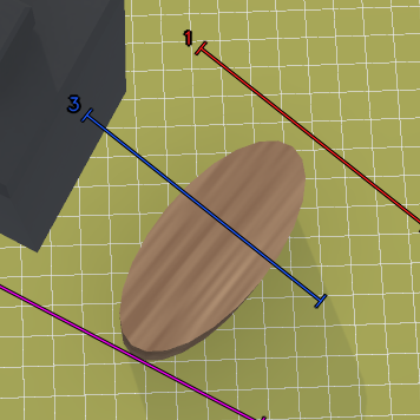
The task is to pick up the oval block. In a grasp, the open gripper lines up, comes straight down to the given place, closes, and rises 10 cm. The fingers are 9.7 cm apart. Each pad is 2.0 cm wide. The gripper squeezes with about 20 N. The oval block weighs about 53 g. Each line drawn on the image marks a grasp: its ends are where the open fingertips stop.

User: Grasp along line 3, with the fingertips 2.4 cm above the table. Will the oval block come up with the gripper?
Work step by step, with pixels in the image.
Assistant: Open fingertips: (86, 115) and (320, 301)
Way in: clear.
The fingers overlap it by 1.5 cm from their tips.
Width at the pads: 3.5 cm
Once gripped, the pads press on it head-on.
Weight: about 53 g
Center of mass: (209, 255), 1.0 cm horizontally from the middle of where it's gripped
The pads can hold that.
Answer: Yes.
